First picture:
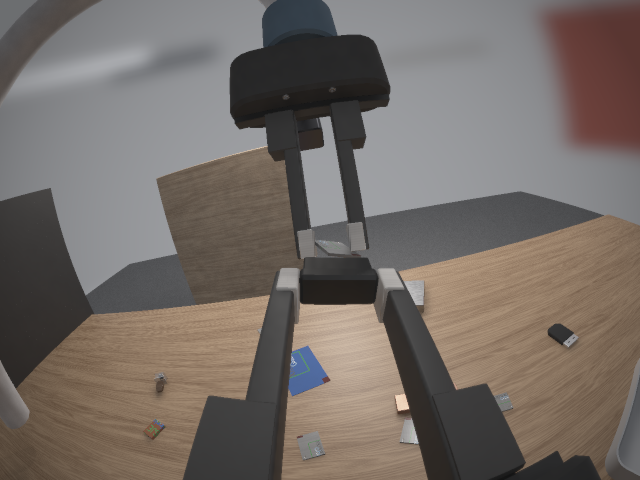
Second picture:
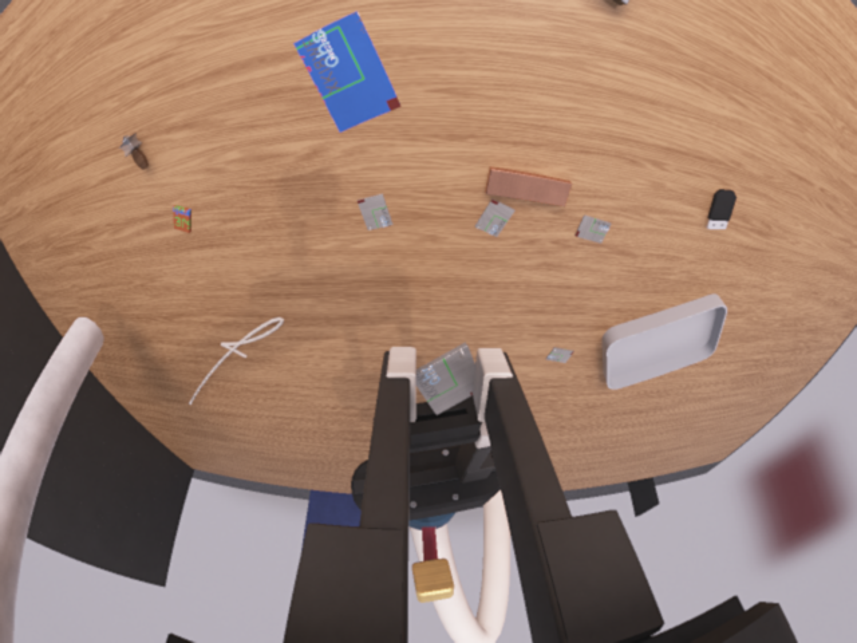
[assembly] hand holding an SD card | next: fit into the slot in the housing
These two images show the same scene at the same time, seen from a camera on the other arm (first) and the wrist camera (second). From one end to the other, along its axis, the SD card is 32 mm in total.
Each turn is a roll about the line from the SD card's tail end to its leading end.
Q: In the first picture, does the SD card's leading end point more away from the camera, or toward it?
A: toward
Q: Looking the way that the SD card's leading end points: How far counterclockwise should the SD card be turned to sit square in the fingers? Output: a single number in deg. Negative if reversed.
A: -22
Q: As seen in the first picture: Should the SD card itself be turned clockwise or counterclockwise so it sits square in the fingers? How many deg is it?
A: 22 degrees counterclockwise
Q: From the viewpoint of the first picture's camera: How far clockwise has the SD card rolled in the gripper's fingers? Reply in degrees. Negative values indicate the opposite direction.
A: 22
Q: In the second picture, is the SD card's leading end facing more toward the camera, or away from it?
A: away
